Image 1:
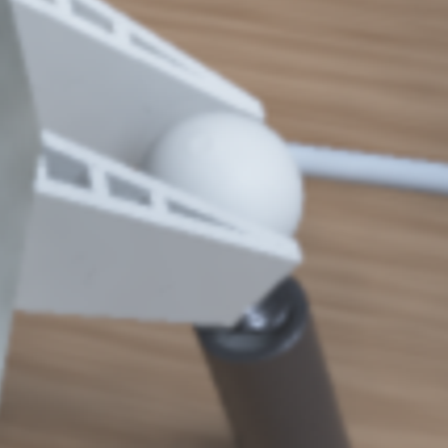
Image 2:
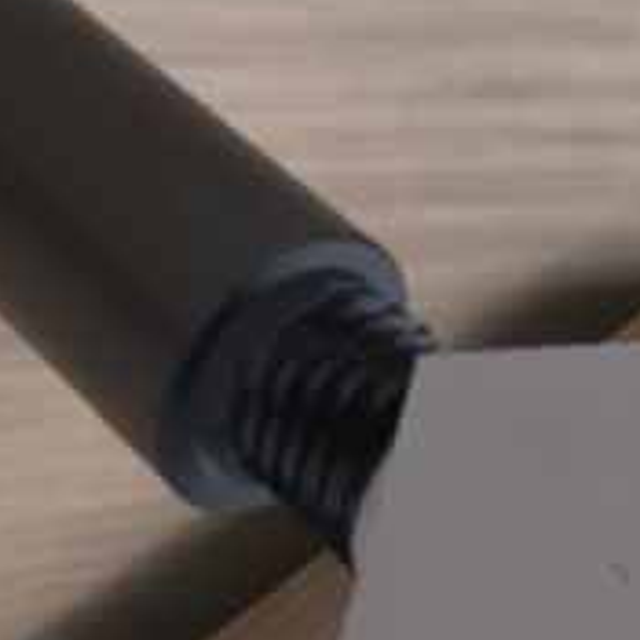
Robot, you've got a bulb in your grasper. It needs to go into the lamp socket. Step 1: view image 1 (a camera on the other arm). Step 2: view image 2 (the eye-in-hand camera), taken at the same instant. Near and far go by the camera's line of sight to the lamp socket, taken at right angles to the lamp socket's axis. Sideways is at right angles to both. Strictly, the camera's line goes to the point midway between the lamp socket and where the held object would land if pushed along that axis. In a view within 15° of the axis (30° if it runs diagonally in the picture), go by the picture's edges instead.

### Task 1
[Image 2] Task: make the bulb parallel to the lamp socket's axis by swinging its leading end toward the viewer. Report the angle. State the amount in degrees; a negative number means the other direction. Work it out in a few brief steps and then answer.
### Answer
Leading end at [310, 376]
10 mm back along its center line: [423, 474]
If it were straight, that would be at [421, 474]
The difference has a component of 1.4 px away from the viewer
At about 11.79 px/mm, that's 1.4 / 11.79 = 0.1 mm
Its rear end leans asin(0.1 / 10) = 1° that way, so its leading end points toward the viewer
Answer: -1
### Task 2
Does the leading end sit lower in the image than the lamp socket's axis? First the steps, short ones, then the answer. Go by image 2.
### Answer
Leading end at [310, 376], lamp socket at [290, 376]
Gap along the axis ≈ 1.3 mm
Pushed straight in, it lands at [297, 364]
Its miss has a component of 13.2 px toward the top of the picture
Scale that way ≈ 19.11 px/mm
Offset = 13.2 / 19.11 = 0.7 mm
Answer: no
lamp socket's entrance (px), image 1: [250, 311]
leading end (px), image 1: [251, 303]
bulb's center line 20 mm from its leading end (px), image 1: [226, 221]
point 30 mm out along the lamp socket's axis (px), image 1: [207, 185]
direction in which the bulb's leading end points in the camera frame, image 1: [0.06, 0.57, 0.82]
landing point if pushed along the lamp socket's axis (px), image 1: [253, 308]
